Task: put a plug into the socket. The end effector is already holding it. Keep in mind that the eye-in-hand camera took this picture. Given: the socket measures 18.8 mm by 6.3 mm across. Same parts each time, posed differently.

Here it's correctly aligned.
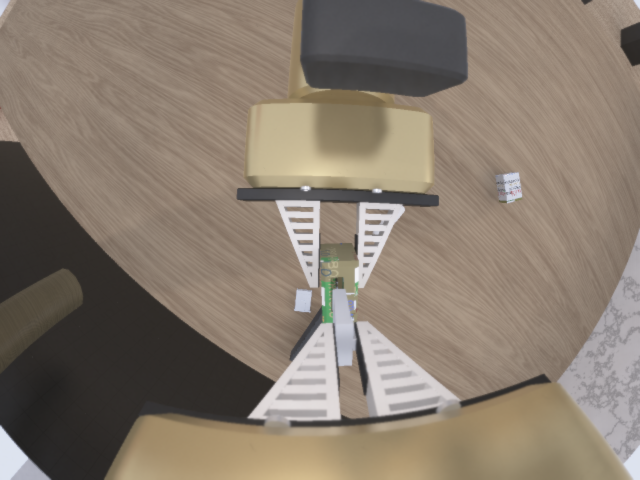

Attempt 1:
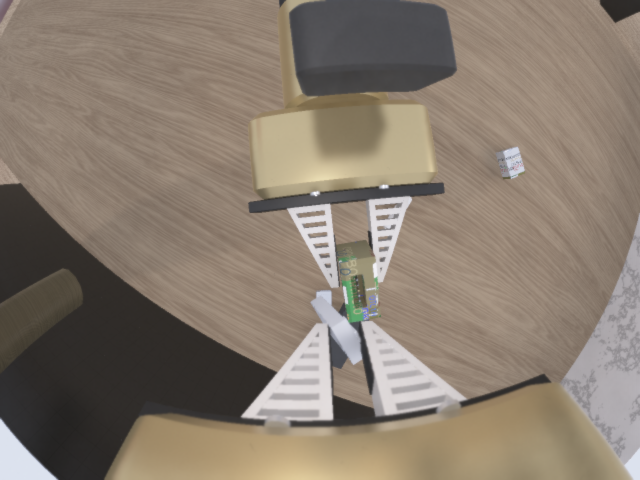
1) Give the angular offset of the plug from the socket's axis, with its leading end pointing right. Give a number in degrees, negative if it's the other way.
-19
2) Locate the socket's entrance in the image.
(359, 292)
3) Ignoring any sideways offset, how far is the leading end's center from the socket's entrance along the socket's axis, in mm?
15.3 mm

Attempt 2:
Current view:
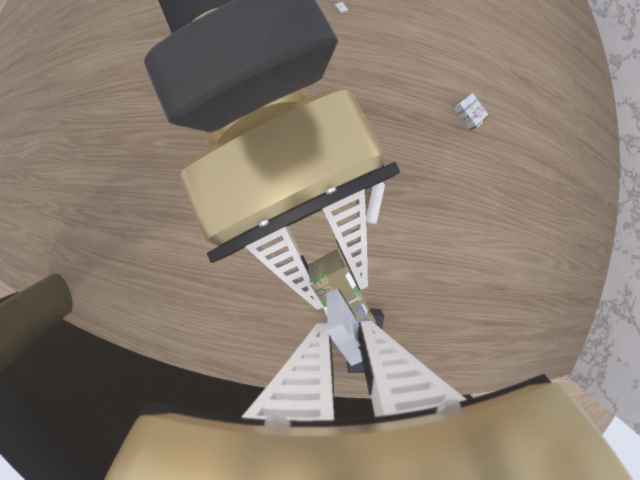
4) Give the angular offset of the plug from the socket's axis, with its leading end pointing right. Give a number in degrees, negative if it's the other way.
5
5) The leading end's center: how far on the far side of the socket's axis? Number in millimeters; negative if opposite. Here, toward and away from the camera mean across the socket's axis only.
-2.6
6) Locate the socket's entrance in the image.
(342, 307)
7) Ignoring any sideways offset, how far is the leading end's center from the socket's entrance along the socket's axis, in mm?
3.3 mm

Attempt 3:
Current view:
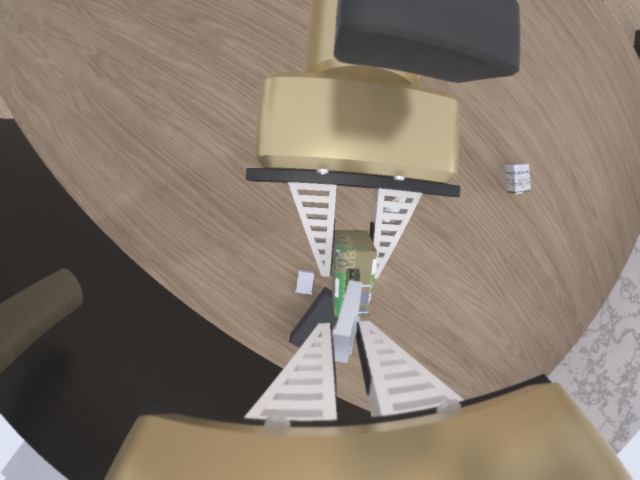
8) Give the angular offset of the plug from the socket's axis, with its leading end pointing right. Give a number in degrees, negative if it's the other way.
19
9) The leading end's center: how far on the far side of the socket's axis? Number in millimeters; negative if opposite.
-0.2
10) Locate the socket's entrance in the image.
(352, 287)
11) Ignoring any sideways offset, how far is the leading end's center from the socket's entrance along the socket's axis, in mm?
7.1 mm

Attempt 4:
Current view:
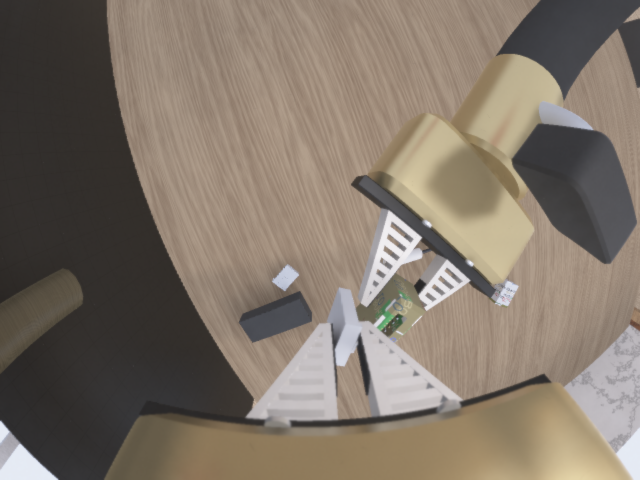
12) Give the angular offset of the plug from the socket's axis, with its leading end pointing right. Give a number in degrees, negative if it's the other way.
-4
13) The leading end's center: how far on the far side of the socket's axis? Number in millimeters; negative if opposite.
-20.2
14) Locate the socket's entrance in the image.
(389, 329)
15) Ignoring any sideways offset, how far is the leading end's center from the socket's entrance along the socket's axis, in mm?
1.4 mm

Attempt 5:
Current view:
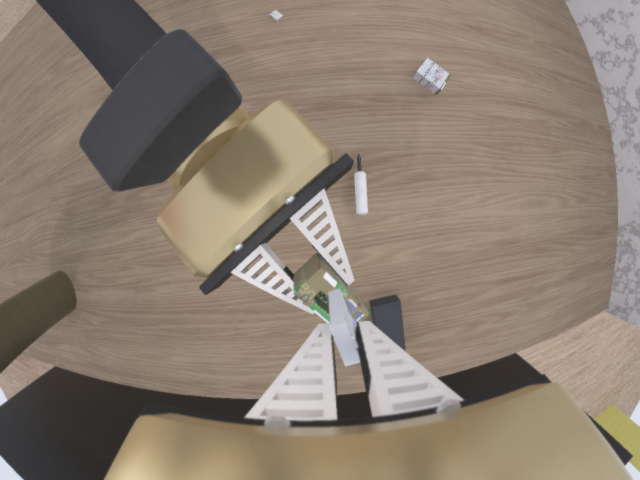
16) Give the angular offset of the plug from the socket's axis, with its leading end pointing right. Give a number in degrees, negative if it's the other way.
6
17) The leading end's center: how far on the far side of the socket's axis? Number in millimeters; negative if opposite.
-2.1
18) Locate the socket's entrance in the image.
(330, 307)
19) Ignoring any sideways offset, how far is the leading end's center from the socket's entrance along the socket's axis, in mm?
5.9 mm
